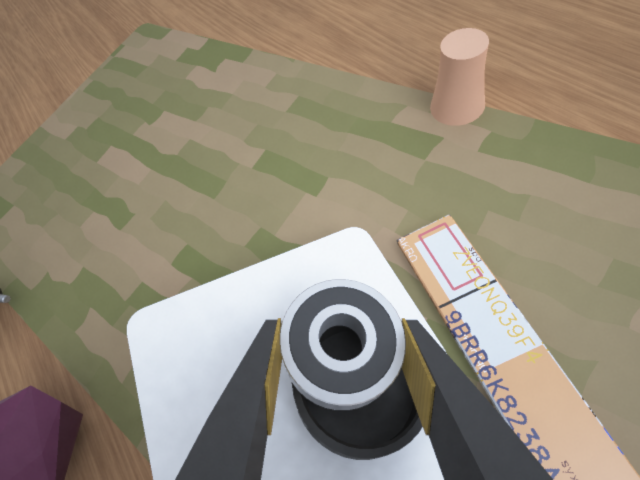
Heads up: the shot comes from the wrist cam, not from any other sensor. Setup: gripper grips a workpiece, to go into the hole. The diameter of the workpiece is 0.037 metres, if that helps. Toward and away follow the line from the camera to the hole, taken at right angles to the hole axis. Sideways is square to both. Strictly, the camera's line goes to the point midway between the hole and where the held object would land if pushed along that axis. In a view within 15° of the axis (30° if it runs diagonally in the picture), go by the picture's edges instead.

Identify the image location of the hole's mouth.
(361, 376)

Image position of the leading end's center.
(340, 346)

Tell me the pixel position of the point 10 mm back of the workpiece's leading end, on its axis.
(342, 338)

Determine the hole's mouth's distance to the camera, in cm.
12.2 cm

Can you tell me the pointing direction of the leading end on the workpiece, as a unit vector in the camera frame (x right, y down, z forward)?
[0.00, 0.52, 0.86]

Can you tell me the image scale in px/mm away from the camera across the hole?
3.2

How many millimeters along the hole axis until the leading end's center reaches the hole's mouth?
Unclear from nearly end-on: roughly 0 to 10 mm. A look from the side would settle it.

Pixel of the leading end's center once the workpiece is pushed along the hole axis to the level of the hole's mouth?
(339, 349)

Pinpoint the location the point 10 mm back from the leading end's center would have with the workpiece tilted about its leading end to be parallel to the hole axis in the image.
(342, 336)

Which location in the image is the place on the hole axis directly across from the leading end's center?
(362, 374)

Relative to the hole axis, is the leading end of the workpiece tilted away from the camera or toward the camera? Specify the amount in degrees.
Away, 2 degrees

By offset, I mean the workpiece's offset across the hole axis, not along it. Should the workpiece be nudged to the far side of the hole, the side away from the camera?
No

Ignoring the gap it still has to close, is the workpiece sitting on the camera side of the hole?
No

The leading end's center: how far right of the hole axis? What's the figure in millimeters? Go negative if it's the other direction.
-9.2

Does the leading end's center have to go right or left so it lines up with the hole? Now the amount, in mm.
Right, 9.2 mm
